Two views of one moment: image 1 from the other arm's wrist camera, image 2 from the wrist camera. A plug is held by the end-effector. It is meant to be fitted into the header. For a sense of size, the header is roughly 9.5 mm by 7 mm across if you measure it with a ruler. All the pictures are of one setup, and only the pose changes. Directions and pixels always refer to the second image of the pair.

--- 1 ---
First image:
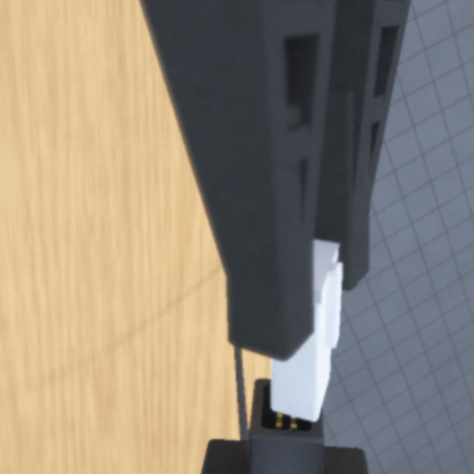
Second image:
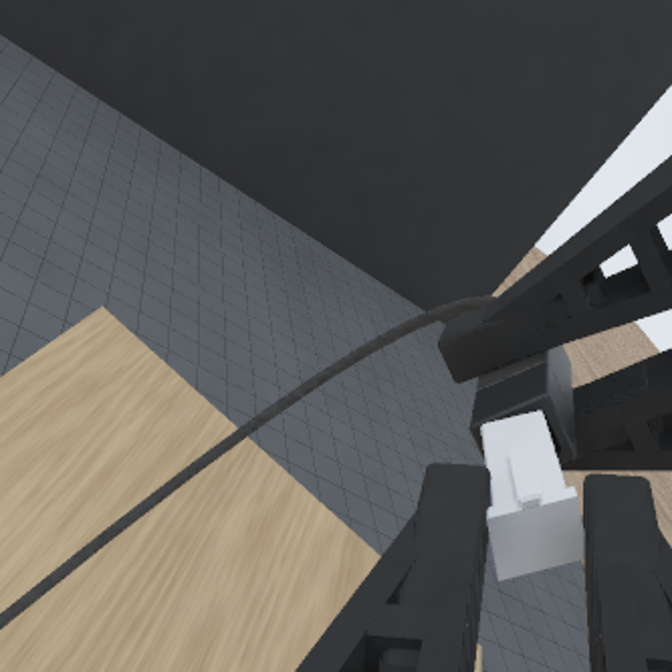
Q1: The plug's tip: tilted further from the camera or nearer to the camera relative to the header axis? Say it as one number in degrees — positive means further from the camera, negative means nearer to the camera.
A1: 4
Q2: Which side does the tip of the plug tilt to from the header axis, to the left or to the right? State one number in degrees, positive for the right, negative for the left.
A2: -9
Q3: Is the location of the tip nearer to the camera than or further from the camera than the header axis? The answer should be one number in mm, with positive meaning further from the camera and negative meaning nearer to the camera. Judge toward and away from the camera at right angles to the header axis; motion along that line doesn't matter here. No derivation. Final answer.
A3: -1.8
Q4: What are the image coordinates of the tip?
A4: (515, 439)
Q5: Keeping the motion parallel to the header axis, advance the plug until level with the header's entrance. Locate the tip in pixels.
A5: (516, 430)

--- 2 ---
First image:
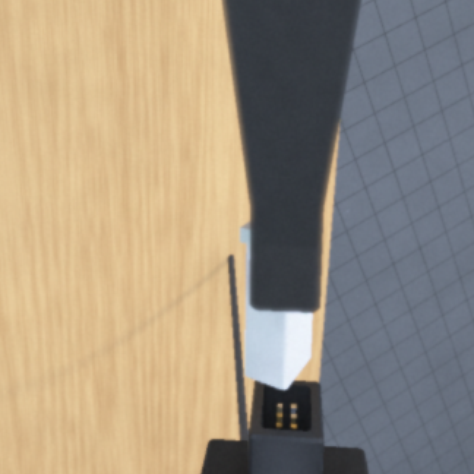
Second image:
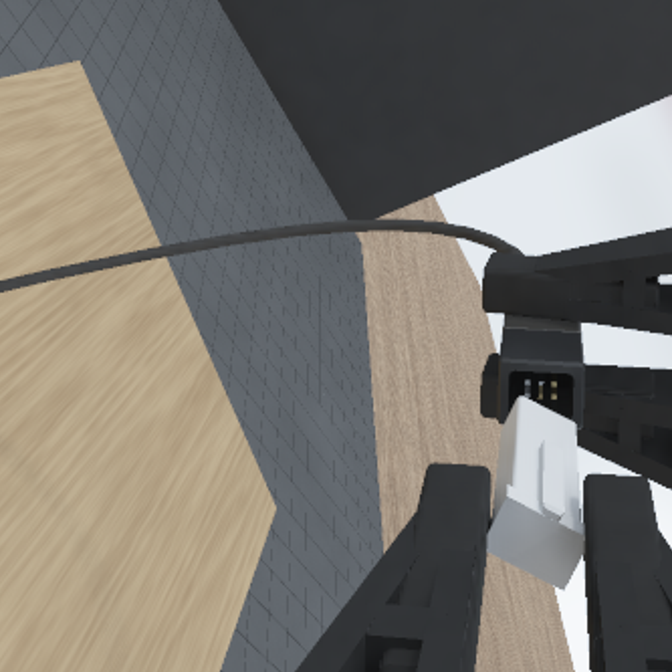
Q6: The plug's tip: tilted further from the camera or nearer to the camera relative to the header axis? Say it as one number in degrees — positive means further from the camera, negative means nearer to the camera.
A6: 0
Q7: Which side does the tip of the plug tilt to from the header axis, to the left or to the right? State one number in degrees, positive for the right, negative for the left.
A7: 0
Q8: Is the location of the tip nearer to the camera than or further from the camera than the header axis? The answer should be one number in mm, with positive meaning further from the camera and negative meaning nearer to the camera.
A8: 1.3
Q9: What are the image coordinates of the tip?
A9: (538, 427)
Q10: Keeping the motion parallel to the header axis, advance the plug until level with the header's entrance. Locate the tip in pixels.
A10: (538, 403)

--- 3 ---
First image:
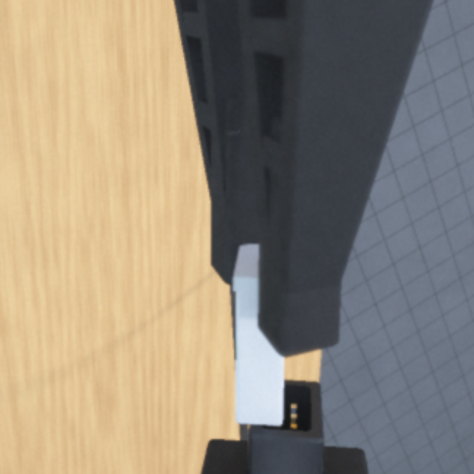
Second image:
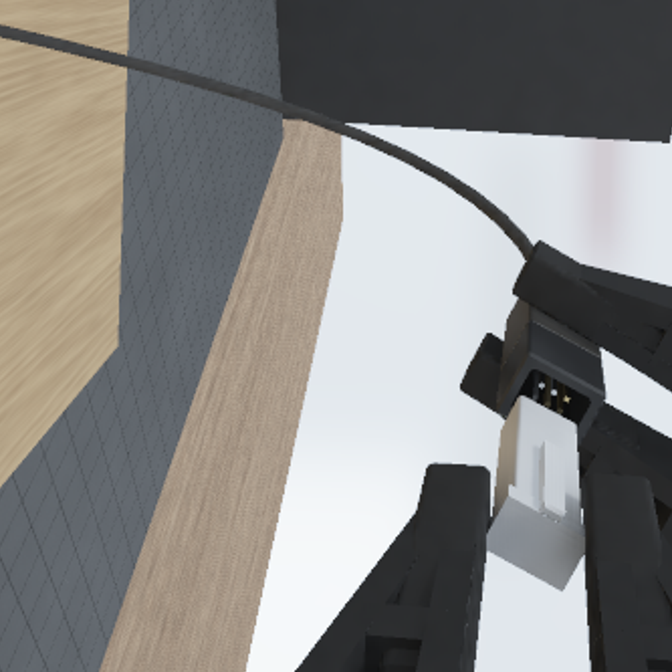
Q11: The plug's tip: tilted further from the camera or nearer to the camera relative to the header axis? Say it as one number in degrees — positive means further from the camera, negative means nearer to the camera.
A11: 0
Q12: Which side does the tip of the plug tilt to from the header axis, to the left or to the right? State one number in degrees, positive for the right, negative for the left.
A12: 0
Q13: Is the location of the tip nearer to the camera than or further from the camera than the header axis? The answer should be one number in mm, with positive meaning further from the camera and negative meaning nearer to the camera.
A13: 3.4
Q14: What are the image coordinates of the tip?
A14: (538, 427)
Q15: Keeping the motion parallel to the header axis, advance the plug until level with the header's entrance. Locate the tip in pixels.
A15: (538, 427)

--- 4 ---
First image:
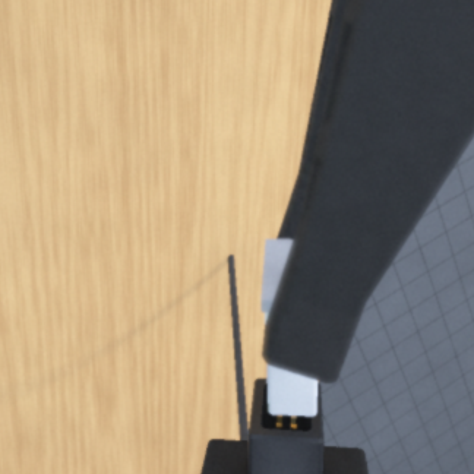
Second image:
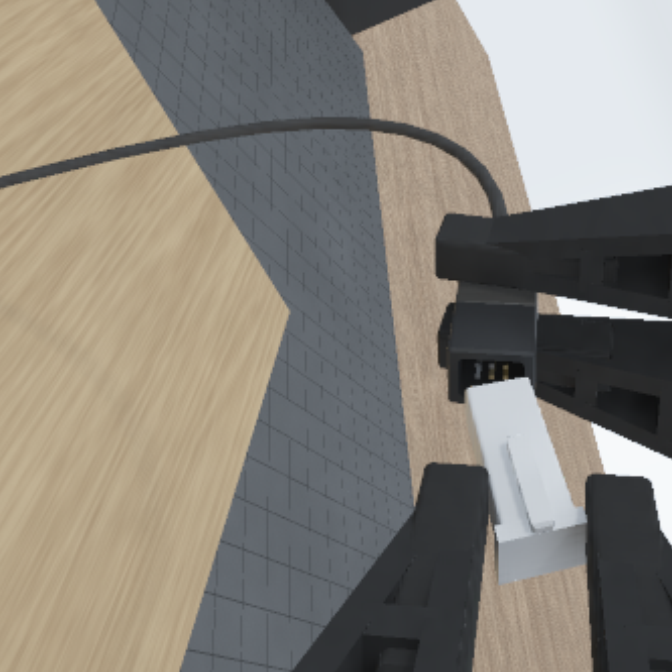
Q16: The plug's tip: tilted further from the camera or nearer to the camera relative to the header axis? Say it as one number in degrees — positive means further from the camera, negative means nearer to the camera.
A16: 0
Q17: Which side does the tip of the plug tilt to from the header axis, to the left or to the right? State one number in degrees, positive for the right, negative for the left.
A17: -18
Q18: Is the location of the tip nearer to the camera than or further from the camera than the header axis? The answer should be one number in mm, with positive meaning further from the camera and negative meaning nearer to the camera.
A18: -0.8
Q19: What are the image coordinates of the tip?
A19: (496, 398)
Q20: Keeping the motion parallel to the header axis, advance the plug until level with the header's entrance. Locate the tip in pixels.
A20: (498, 376)
